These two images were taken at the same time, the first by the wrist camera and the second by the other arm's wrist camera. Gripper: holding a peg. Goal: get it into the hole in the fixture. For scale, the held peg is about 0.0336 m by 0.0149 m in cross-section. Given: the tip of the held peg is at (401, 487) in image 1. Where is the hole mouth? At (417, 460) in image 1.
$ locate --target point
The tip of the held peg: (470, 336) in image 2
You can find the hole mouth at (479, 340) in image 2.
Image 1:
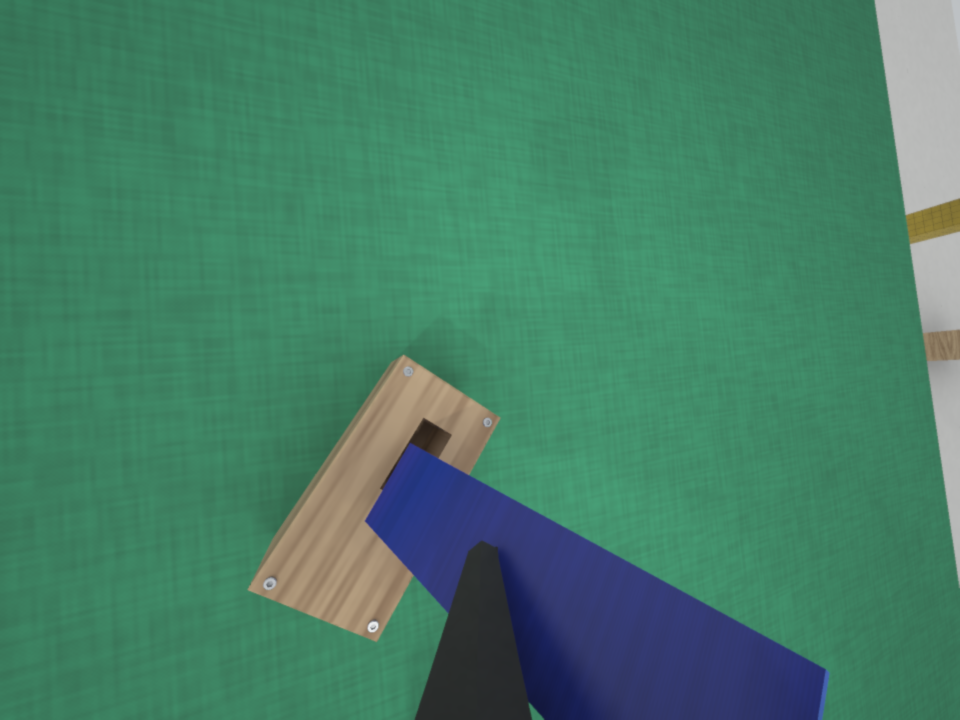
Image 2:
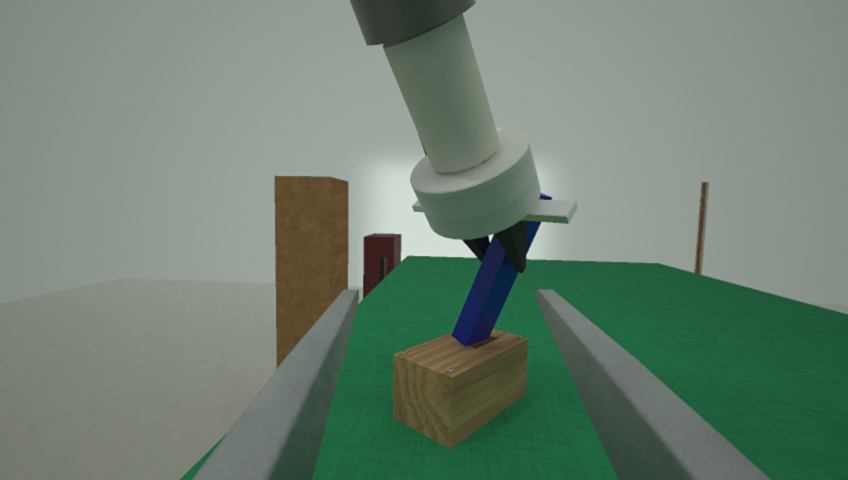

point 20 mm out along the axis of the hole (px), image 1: (426, 470)
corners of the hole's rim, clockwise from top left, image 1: (423, 417), (452, 434), (411, 505), (379, 488)
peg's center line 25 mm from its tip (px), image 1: (434, 512)
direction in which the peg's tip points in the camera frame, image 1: [-0.64, -0.09, 0.76]
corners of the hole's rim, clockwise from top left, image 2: (459, 343), (483, 333), (499, 338), (476, 348)
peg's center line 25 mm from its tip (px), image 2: (481, 310)
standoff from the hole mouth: 6 mm
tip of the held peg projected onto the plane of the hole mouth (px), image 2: (470, 343)
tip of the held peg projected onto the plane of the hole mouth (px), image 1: (399, 483)
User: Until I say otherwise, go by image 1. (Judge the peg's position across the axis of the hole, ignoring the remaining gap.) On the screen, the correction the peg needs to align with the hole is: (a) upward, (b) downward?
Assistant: (a) upward
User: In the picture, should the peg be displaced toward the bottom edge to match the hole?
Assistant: No
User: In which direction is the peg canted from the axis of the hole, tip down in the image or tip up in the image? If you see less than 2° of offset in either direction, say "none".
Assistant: up
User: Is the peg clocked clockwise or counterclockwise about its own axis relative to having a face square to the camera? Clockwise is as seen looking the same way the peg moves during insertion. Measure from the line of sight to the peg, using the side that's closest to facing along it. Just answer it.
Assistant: counterclockwise
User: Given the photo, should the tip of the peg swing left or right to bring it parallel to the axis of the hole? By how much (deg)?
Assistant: 19.9° right
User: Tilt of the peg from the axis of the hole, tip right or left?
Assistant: left
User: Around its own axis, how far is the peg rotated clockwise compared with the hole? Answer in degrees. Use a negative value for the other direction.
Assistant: 0.0
